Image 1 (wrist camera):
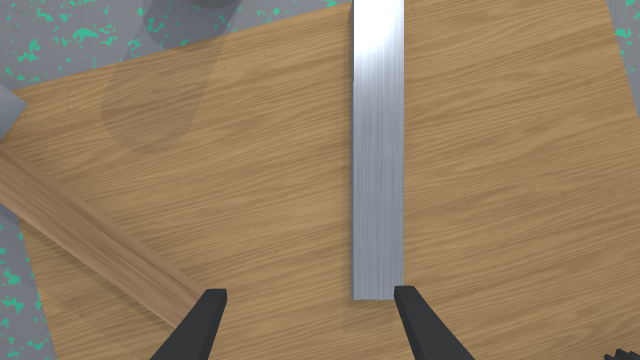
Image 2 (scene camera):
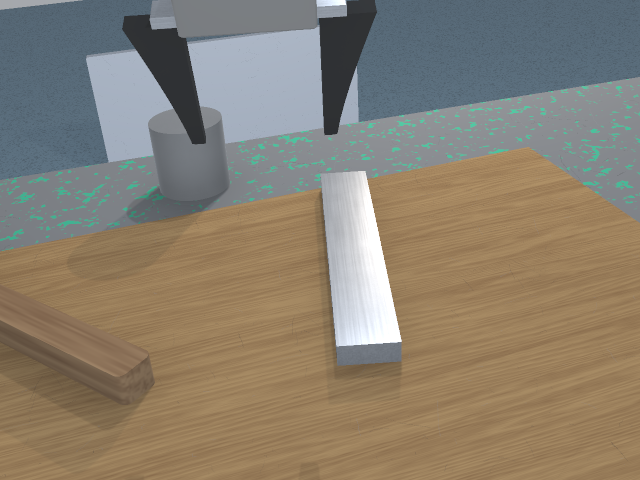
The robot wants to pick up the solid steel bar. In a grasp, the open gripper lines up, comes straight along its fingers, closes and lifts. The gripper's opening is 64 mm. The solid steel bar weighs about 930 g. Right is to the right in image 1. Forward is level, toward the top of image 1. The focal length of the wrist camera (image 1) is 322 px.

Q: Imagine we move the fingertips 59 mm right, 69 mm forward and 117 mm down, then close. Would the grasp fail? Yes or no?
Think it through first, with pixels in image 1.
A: Open fingertips: (347, 145) and (431, 145)
Their height above the table: 9 mm
Way in: clear.
The fingers overlap it by 7 mm from their tips.
Width at the pads: 36 mm
Once gripped, the pads press on it head-on.
Weight: about 930 g
Center of mass: (376, 147)
The pads can hold that.
Answer: No
